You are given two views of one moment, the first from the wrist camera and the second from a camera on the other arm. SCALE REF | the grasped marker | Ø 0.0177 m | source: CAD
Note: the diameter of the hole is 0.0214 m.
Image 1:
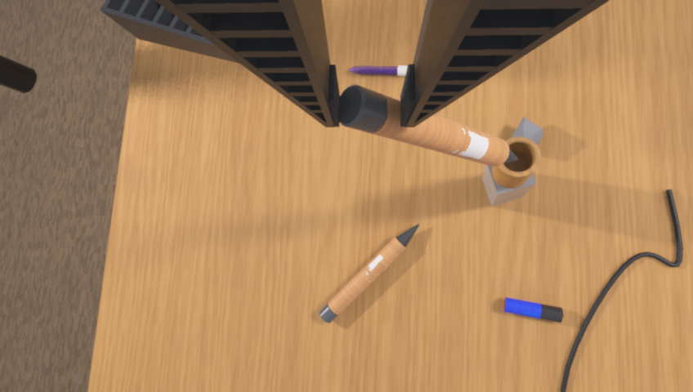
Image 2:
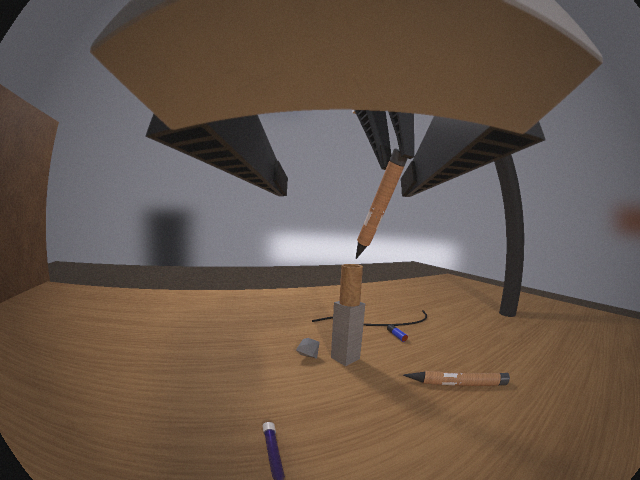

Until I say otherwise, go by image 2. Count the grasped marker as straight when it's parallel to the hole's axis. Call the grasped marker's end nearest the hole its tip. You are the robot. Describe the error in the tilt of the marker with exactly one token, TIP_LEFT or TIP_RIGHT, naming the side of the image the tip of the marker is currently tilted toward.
TIP_LEFT

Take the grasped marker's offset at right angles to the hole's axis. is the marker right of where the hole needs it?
yes

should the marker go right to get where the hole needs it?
no

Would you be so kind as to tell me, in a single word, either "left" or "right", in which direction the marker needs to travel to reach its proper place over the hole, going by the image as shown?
left

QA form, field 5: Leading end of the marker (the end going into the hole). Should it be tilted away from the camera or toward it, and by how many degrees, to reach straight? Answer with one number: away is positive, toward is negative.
-27°
